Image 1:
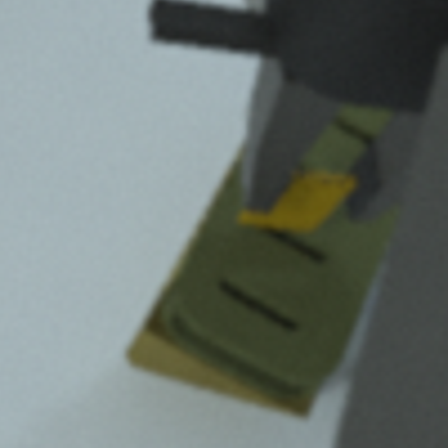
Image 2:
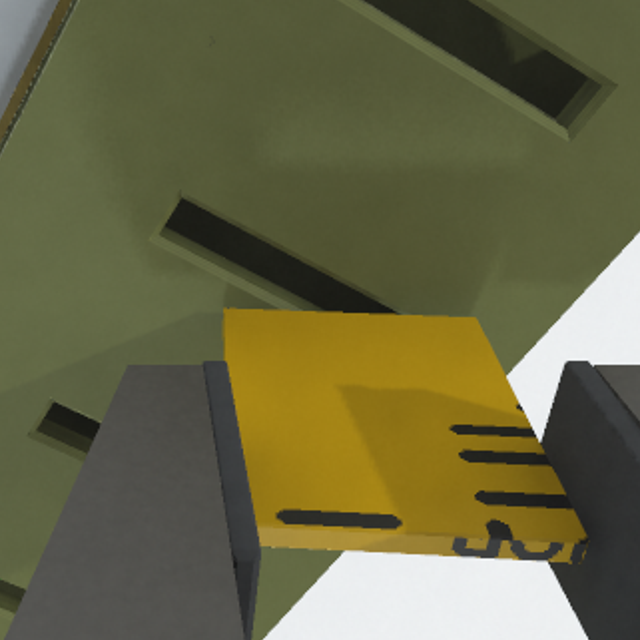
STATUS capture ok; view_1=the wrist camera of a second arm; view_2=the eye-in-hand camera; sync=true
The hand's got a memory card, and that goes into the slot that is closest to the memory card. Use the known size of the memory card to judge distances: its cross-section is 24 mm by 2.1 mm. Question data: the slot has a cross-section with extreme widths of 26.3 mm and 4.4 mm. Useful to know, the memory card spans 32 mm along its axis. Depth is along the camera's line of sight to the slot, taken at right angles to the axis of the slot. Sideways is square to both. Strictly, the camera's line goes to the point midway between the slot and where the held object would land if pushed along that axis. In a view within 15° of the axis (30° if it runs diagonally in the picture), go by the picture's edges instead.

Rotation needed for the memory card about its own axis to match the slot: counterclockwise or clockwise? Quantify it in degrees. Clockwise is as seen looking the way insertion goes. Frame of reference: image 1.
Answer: 29° clockwise
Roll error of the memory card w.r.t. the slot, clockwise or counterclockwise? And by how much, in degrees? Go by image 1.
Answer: 29° counterclockwise
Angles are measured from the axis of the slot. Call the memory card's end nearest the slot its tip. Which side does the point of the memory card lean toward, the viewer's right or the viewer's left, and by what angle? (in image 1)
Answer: The viewer's left, 3°
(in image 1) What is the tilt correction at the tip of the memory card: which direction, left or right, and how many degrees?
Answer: Right, 3°
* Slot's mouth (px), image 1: (291, 238)
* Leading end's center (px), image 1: (275, 224)
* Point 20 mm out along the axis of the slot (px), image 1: (317, 208)
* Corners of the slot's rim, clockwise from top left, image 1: (257, 212), (330, 254), (325, 264), (252, 222)
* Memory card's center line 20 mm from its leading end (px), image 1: (302, 195)
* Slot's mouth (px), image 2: (287, 281)
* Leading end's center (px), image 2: (347, 321)
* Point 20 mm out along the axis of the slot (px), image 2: (317, 397)
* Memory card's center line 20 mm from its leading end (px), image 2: (379, 442)
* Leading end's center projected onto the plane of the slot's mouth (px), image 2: (344, 312)
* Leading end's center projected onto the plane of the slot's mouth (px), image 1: (273, 227)
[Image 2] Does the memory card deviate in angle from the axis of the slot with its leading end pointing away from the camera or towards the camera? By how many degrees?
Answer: 2° away
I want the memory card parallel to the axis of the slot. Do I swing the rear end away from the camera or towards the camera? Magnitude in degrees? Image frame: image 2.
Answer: 2° away
